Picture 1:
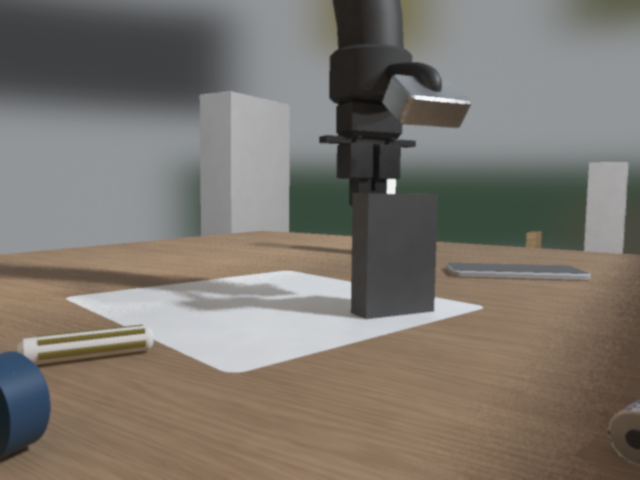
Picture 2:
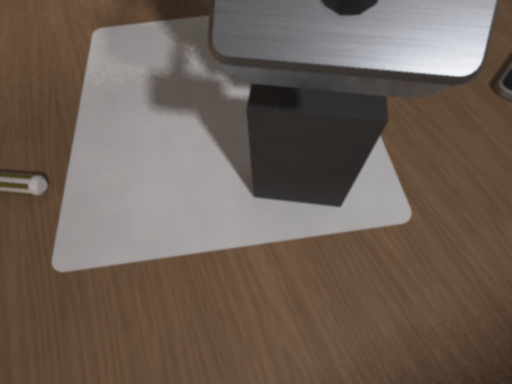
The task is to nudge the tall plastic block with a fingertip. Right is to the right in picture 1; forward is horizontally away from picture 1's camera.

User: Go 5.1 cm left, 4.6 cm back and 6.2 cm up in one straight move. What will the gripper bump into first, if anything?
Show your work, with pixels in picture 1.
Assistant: Path of the gripper's tip: (367, 206) to (311, 130)
Height above the table: 8.8 cm to 15.0 cm
Nothing is in the way.
Answer: Nothing
